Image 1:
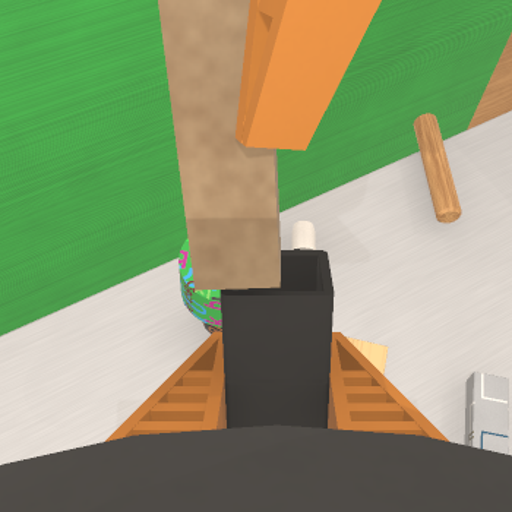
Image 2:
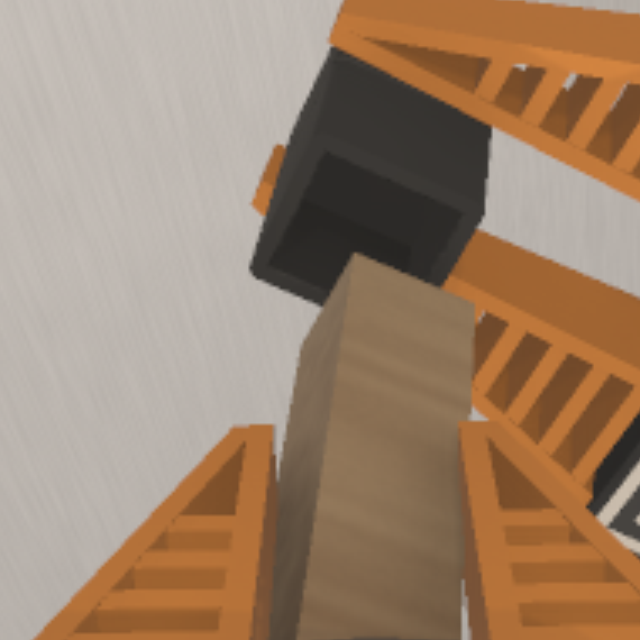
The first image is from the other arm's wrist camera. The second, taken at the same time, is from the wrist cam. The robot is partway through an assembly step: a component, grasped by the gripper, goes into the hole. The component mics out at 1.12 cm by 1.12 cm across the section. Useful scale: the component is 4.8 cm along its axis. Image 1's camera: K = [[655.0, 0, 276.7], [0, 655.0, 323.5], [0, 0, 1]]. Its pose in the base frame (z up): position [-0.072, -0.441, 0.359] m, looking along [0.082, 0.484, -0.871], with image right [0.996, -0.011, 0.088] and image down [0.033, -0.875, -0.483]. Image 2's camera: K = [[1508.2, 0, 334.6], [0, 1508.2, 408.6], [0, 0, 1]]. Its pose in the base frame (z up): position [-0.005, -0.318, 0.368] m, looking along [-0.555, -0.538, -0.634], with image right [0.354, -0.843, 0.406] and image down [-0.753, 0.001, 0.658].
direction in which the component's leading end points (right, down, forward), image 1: [0.04, 0.85, 0.53]
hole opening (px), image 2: (364, 241)
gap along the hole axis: 2.5 mm
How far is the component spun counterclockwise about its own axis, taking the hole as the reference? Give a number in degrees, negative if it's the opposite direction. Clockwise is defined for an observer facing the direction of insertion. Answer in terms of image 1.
-0.8
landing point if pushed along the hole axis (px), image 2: (389, 308)
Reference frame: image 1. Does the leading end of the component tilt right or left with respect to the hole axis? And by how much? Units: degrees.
right, 2.6°
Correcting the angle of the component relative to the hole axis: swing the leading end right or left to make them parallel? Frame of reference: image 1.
left
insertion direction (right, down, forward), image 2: [0.12, -0.61, 0.78]
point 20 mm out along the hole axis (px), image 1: (277, 131)
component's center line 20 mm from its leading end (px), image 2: (367, 488)
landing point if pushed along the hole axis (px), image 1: (240, 285)
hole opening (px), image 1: (277, 271)
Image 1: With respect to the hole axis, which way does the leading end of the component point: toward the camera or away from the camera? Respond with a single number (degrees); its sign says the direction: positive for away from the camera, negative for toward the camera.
2.7
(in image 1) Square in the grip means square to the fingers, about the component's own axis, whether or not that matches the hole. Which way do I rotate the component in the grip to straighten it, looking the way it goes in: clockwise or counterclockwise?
counterclockwise
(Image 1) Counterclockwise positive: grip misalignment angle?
-25.6°
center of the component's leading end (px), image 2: (386, 324)
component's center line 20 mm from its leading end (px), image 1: (227, 122)
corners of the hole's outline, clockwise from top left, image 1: (236, 254), (317, 254), (322, 290), (232, 290)
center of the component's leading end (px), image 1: (240, 269)
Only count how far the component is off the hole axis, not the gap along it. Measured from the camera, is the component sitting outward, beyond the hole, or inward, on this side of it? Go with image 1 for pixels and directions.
Inward
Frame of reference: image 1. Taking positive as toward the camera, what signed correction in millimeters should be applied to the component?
-4.6 mm
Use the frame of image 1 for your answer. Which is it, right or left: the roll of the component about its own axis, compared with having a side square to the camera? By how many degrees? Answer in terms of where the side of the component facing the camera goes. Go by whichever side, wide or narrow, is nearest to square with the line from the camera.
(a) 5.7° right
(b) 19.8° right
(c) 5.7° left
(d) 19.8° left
c
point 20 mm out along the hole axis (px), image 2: (334, 384)
